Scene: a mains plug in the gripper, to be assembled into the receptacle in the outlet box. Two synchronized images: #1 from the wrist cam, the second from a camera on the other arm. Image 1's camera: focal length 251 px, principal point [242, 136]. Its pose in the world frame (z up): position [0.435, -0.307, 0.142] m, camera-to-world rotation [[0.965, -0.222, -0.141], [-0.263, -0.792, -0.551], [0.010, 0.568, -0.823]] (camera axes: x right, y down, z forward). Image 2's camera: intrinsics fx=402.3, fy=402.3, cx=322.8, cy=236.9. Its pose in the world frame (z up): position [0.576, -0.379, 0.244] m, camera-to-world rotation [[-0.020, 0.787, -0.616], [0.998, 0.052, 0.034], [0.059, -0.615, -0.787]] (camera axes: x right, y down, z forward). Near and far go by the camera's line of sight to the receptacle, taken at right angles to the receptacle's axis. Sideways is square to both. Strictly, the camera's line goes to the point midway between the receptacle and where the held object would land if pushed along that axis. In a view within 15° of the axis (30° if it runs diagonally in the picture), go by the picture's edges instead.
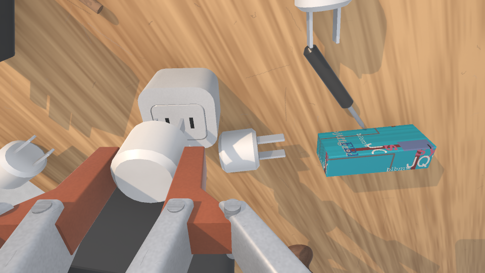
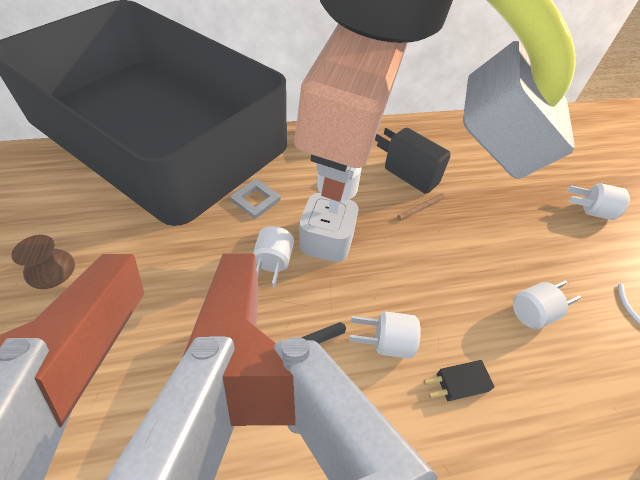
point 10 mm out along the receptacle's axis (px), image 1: [176, 133]
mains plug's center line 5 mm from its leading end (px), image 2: [335, 201]
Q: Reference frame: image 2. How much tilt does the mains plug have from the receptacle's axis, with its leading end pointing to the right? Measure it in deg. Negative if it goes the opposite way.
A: 0.0
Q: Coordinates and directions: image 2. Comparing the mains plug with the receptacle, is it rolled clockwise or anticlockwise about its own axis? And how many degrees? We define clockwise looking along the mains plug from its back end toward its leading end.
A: clockwise, 1.3 degrees
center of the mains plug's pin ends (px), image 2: [335, 206]
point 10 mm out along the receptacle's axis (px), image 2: [328, 204]
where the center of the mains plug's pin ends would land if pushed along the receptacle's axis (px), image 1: [173, 116]
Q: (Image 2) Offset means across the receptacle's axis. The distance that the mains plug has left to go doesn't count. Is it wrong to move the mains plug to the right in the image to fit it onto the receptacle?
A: Yes
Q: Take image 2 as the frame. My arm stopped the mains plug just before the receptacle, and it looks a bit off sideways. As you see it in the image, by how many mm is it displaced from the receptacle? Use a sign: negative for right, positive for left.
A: -4.9 mm
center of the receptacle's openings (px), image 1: [179, 123]
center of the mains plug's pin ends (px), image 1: [170, 123]
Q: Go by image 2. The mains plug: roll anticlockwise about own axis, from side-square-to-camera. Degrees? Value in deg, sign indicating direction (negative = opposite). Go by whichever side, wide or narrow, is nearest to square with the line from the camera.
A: -10.3
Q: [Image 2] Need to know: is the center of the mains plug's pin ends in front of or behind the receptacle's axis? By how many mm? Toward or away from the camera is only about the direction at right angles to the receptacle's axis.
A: behind, 1.8 mm
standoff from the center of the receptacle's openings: 7.3 mm
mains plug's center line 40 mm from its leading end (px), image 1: [145, 180]
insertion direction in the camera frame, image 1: [-0.01, -0.57, 0.82]
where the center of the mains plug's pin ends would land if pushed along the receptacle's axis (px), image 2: [334, 213]
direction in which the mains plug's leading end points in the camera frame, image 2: [-0.06, 0.61, 0.79]
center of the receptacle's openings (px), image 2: [327, 214]
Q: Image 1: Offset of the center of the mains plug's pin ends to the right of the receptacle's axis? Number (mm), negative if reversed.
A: -4.4
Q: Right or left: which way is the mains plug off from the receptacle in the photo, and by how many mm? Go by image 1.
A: Left, 4.4 mm
